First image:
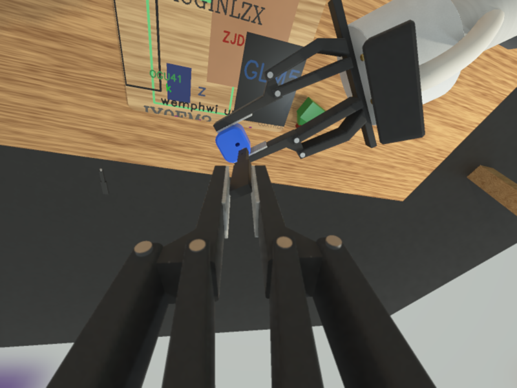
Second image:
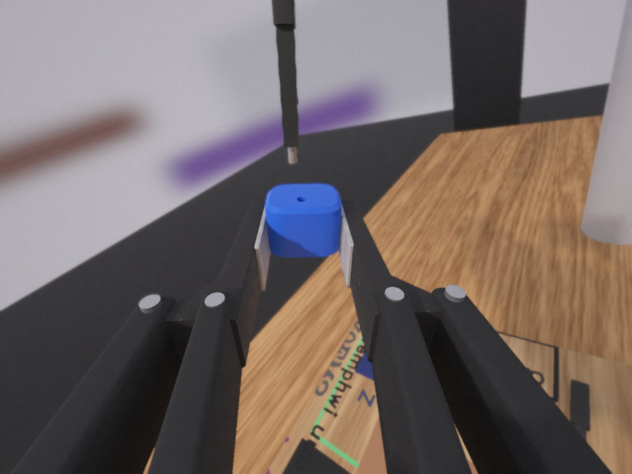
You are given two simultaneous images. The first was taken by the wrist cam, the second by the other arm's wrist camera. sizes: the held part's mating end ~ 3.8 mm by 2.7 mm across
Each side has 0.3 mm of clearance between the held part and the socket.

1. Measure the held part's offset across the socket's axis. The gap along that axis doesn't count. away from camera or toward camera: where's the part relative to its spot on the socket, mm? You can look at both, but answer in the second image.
toward camera, 5.6 mm

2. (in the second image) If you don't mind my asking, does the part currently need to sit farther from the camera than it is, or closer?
farther

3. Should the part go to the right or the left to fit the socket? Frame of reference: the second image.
It should go to the right.

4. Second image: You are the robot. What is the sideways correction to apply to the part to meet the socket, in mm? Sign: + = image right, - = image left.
+2.5 mm

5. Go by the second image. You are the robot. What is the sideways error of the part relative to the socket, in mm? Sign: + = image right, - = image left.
-2.5 mm
